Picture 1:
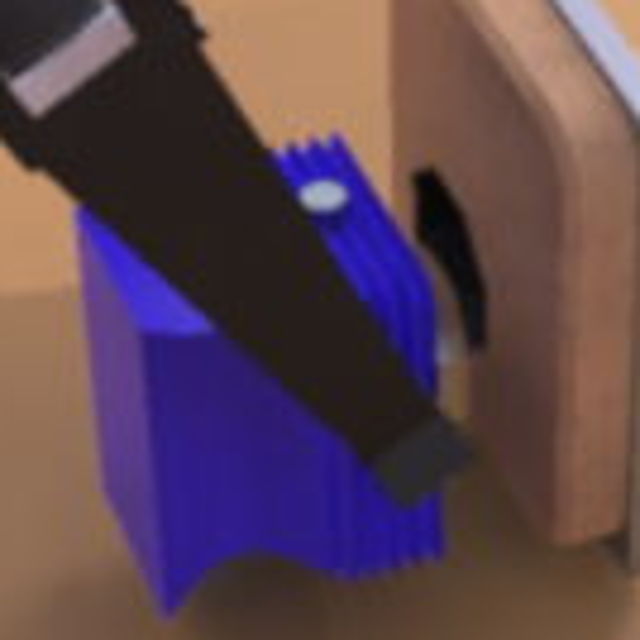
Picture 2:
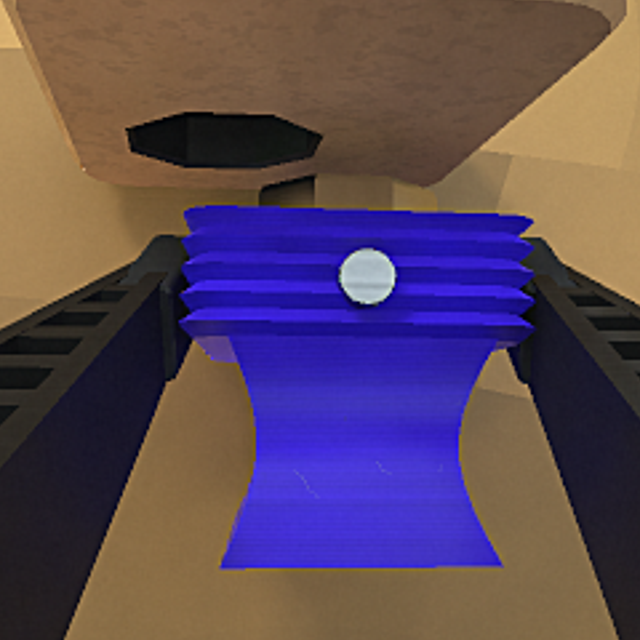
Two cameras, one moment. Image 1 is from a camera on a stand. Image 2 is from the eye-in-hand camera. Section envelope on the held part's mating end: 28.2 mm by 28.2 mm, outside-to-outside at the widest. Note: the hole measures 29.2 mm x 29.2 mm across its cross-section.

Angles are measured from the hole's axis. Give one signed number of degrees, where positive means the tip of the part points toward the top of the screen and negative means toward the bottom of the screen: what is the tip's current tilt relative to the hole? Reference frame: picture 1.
-2.1
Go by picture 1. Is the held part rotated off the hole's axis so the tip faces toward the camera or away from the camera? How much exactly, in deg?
toward, 0.7 degrees
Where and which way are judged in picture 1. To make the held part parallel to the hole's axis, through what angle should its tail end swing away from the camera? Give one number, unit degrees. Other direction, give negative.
-0.7
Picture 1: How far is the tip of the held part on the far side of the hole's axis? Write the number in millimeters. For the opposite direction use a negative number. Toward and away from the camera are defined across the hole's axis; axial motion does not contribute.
-16.5
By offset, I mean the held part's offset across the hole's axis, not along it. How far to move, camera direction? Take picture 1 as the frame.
16.5 mm away from the camera.
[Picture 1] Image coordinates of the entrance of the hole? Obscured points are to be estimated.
[448, 260]
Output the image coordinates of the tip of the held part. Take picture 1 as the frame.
[440, 333]
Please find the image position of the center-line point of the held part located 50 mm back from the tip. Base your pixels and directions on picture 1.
[140, 410]
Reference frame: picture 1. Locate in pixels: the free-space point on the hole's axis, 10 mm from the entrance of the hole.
[392, 276]
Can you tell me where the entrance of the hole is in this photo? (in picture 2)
[225, 144]
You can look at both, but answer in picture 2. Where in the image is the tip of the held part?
[345, 197]
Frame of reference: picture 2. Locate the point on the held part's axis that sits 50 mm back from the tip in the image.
[342, 513]
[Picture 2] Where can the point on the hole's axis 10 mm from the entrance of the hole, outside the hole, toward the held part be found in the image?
[225, 202]
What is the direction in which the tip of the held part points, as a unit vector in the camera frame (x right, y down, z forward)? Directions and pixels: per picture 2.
[0.01, -0.98, 0.17]
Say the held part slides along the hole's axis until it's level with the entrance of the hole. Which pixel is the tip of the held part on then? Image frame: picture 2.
[344, 140]
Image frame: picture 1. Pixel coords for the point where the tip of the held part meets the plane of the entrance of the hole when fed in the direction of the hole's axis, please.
[496, 317]
